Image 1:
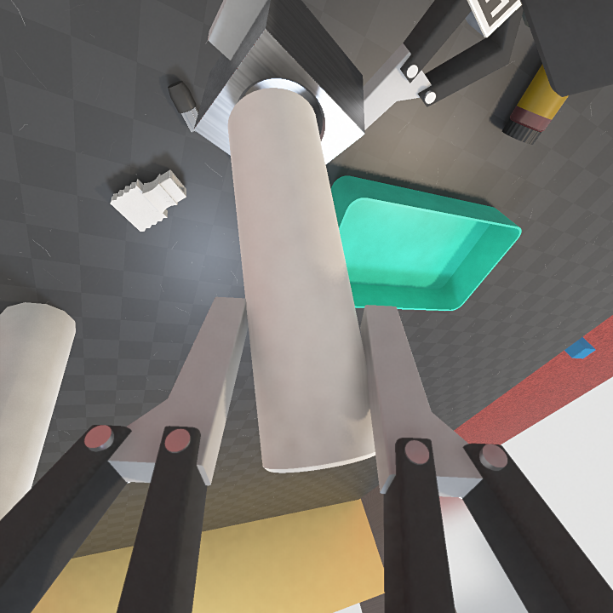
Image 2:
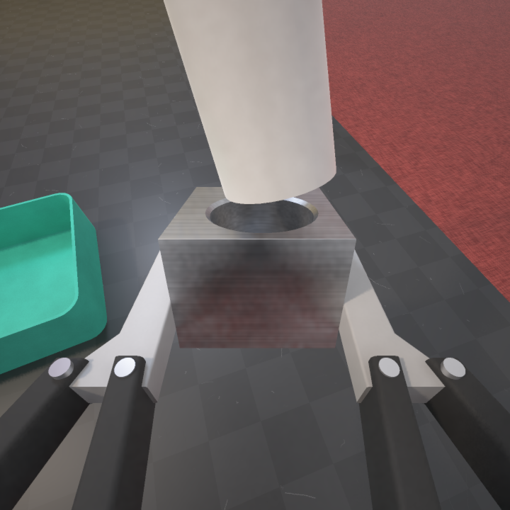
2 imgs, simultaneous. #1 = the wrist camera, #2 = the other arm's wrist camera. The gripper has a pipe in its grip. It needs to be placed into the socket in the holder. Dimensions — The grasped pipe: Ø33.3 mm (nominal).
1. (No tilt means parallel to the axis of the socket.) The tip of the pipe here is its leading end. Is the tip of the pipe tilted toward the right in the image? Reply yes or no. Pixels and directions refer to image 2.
yes
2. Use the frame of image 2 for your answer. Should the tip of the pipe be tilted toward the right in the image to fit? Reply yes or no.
no
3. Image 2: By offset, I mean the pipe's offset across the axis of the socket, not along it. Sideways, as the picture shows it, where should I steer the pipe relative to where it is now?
Further left
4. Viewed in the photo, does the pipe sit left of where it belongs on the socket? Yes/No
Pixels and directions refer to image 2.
No
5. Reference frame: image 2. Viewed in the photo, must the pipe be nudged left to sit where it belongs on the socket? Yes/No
Yes
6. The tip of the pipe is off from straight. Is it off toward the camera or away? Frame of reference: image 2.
away
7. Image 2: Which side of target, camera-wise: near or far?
Near.
